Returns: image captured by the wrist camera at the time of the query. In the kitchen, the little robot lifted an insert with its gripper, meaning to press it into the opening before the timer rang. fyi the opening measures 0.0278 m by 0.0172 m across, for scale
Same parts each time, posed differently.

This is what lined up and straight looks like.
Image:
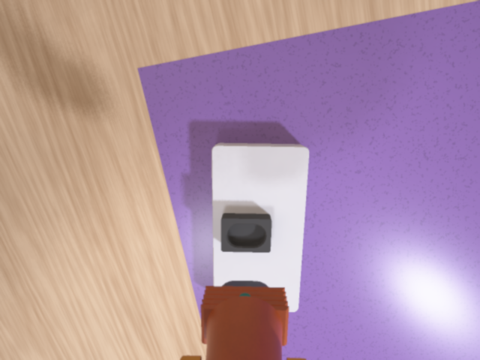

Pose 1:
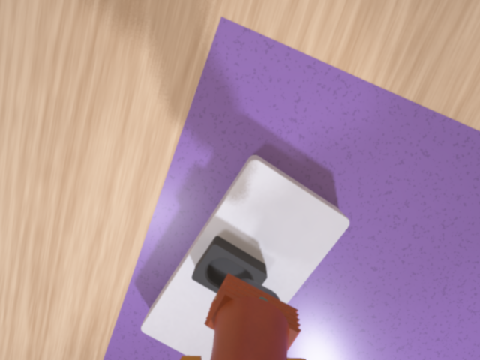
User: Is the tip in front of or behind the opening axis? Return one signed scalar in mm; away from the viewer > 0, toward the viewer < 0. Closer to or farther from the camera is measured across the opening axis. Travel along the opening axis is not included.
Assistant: -4.2
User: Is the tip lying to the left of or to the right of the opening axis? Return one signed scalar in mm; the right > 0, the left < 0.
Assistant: 13.8
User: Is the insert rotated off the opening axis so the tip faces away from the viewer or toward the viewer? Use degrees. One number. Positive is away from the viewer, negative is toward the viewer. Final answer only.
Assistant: 2
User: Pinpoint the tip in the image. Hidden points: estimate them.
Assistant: (255, 297)
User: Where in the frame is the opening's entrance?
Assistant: (229, 277)
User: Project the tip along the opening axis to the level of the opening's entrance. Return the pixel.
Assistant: (254, 271)
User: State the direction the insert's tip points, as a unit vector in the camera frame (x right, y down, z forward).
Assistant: [0.10, -0.20, 0.98]

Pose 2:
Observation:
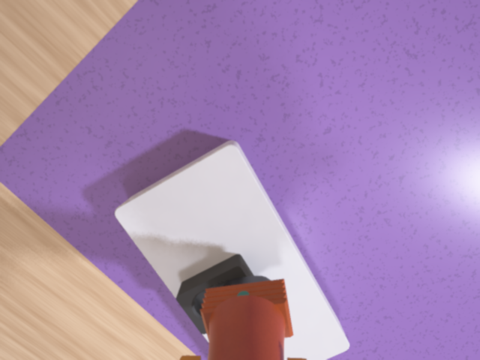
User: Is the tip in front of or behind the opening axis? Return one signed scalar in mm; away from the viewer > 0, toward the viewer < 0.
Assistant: -8.1
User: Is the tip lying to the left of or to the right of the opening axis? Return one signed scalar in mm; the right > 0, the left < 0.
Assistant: 13.5
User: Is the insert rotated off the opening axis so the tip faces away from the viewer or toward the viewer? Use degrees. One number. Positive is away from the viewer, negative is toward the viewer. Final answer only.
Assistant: -2
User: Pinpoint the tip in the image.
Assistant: (248, 290)
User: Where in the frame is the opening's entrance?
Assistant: (220, 301)
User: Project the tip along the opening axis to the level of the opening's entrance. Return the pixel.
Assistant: (248, 288)
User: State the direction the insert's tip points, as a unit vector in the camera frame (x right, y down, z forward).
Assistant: [0.04, -0.29, 0.96]

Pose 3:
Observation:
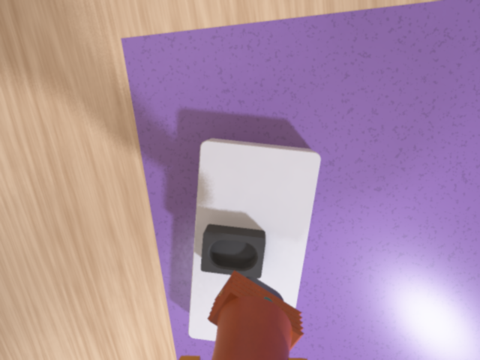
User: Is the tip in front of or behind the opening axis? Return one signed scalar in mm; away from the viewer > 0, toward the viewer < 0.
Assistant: 4.2
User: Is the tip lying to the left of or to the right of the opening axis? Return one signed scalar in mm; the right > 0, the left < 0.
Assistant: 16.0
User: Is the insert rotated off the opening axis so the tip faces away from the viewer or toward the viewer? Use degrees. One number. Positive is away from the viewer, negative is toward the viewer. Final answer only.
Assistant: 0
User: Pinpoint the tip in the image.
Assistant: (258, 296)
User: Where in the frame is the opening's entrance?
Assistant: (232, 255)
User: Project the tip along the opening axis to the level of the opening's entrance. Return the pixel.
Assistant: (258, 264)
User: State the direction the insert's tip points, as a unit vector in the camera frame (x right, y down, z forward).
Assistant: [0.13, -0.21, 0.97]

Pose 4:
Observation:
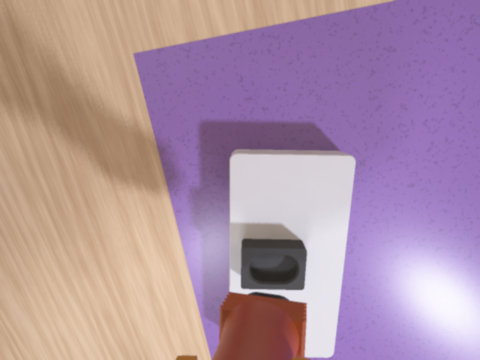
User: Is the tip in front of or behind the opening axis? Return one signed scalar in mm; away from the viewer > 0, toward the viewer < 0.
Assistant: 5.4
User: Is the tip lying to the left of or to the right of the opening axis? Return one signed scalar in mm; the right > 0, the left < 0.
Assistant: -5.4
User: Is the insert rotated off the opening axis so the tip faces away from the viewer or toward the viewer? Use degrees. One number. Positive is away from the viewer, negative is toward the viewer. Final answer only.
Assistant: 12
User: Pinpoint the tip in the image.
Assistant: (268, 308)
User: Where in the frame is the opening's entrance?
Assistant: (273, 269)
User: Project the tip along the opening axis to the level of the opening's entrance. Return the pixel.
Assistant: (264, 278)
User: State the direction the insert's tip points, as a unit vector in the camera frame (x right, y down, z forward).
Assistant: [0.23, -0.07, 0.97]

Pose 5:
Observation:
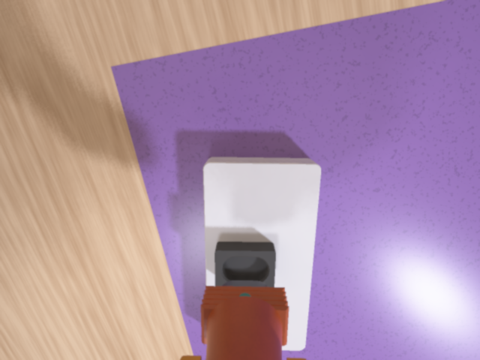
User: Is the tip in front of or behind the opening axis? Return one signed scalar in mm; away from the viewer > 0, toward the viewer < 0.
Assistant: -7.7
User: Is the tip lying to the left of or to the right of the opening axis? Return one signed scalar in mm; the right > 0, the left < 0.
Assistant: -0.1
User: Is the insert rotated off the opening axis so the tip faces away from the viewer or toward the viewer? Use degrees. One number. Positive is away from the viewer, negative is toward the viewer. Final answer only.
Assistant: 2
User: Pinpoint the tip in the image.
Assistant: (245, 294)
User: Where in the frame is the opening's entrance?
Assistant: (245, 270)
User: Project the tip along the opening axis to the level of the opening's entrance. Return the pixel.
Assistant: (244, 259)
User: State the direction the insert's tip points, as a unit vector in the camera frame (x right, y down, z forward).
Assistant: [0.01, -0.23, 0.97]

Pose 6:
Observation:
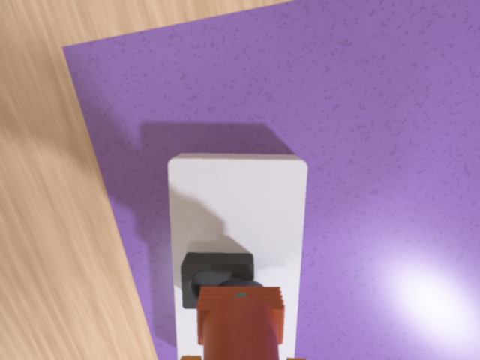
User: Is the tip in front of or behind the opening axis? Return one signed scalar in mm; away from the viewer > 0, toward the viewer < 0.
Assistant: -1.5
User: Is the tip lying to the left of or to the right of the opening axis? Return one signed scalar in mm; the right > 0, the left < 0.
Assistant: 11.5
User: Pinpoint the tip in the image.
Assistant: (240, 294)
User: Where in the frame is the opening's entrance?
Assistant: (217, 287)
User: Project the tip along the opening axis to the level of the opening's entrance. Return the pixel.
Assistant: (240, 286)
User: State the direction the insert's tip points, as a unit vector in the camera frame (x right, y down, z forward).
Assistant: [-0.02, -0.23, 0.97]
